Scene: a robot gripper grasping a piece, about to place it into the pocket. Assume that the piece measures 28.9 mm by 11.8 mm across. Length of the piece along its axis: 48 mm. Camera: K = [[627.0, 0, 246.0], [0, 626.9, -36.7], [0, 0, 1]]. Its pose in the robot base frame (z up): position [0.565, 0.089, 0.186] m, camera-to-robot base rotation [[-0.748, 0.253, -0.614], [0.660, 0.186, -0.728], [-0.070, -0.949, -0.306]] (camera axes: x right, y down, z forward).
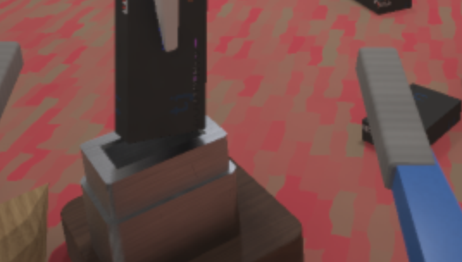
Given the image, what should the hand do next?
Swing the piece's upper end 7 degrees left and 12 degrees towards the camera, pivoting on its lower end. Move the piece 3 mm left and 4 mm away from the camera. Then slide it straight in.

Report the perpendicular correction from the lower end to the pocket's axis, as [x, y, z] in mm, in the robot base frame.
[0.4, -5.3, 0.0]

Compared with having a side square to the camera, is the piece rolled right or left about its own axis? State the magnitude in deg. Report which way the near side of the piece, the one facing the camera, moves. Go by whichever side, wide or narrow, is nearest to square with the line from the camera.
25 degrees right

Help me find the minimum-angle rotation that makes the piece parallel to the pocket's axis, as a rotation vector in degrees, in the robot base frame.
[-6, 12, 0]

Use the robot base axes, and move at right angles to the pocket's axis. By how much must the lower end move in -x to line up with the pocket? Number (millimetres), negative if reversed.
0

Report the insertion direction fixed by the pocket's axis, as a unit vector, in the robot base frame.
[0.00, 0.00, -1.00]
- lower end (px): (161,131)
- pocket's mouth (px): (153,139)
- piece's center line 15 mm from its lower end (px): (161,88)
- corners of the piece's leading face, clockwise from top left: (115,133), (190,119), (205,129), (127,144)
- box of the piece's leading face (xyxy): [115, 119, 205, 144]
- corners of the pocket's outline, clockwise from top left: (103,146), (184,115), (202,132), (118,166)
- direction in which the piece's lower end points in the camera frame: [-0.02, 1.00, 0.09]
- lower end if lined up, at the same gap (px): (151,125)
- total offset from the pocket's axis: 5 mm
